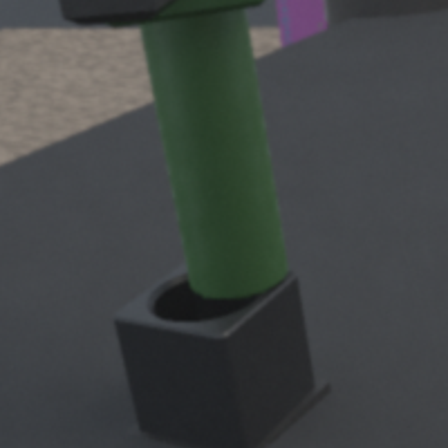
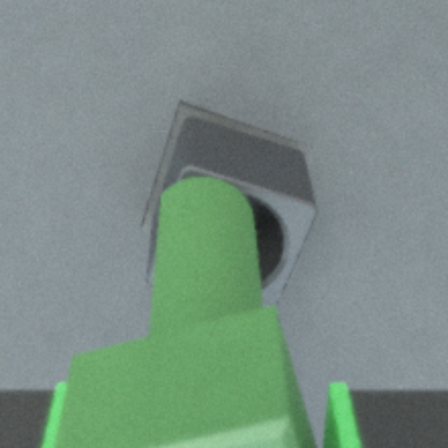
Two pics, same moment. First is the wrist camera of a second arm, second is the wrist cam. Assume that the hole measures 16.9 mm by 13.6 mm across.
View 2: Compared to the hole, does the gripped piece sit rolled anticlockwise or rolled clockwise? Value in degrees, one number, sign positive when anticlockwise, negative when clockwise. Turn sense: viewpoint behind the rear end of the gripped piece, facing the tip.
34
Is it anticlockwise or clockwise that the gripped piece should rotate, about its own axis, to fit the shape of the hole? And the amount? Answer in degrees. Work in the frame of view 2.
clockwise, 34 deg
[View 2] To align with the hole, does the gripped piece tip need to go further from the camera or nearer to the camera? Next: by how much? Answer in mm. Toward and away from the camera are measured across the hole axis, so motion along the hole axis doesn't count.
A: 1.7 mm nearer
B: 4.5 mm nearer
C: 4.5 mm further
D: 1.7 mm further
C
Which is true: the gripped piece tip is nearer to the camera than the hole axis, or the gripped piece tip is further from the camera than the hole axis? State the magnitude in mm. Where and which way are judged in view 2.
nearer, 4.5 mm
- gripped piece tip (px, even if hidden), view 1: (239, 277)
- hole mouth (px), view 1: (205, 293)
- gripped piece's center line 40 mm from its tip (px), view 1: (194, 29)
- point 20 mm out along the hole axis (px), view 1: (182, 173)
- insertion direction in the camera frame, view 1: [0.15, 0.91, 0.39]
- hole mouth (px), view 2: (229, 247)
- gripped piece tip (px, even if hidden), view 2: (202, 223)
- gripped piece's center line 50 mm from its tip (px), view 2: (202, 440)
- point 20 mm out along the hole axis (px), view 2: (233, 318)
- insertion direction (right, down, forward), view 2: [-0.03, -0.58, 0.82]
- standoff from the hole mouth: 0.4 mm
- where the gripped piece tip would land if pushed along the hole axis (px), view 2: (202, 221)
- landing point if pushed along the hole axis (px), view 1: (240, 280)
